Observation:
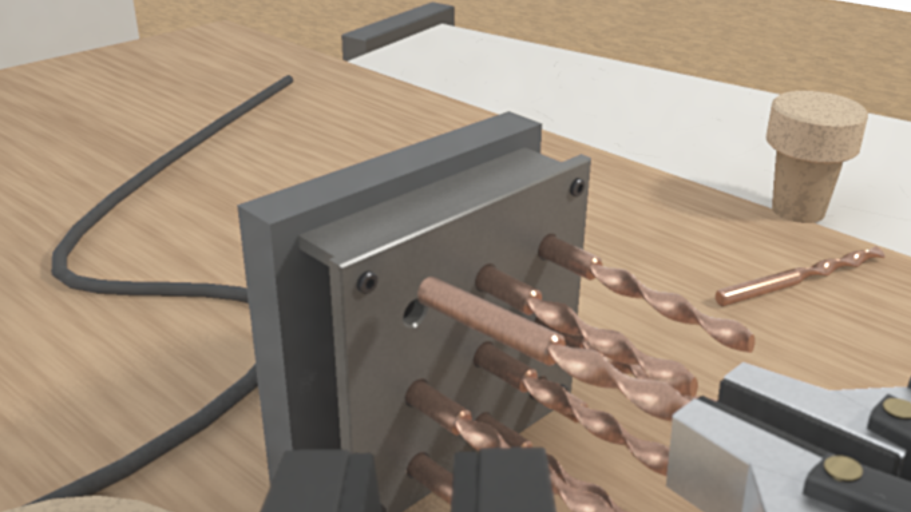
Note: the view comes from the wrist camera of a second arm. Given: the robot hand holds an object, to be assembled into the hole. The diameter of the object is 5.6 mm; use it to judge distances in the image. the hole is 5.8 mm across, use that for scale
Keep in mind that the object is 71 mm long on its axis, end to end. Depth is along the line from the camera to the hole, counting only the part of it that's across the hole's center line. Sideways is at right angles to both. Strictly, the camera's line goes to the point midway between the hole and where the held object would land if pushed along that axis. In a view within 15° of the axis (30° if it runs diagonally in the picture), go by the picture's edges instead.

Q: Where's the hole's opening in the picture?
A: (415, 312)

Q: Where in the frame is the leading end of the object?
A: (426, 289)

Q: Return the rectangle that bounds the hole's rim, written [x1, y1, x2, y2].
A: [404, 299, 425, 325]

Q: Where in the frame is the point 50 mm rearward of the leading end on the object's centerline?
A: (643, 392)

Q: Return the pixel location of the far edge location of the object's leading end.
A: (433, 293)

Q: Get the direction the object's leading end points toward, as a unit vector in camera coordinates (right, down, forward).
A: [-0.74, -0.30, 0.60]

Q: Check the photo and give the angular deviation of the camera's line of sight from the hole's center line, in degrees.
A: 51°

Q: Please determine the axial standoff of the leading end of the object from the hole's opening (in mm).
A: 8.0 mm

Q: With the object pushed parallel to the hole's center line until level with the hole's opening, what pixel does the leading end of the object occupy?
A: (398, 274)

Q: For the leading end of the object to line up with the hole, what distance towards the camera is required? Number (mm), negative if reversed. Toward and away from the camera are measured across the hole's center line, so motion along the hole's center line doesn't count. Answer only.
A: -10.4

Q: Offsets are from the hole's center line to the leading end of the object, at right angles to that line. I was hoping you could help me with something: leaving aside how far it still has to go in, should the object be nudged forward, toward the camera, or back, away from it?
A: back

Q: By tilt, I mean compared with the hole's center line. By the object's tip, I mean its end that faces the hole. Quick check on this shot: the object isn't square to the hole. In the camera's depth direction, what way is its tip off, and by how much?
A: Away from the camera, 2°

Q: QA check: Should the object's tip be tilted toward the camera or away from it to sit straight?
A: The tip should be tilted 2° toward the camera.

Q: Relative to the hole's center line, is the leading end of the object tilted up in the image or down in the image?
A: down

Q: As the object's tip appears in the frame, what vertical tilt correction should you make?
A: Tip tilted up
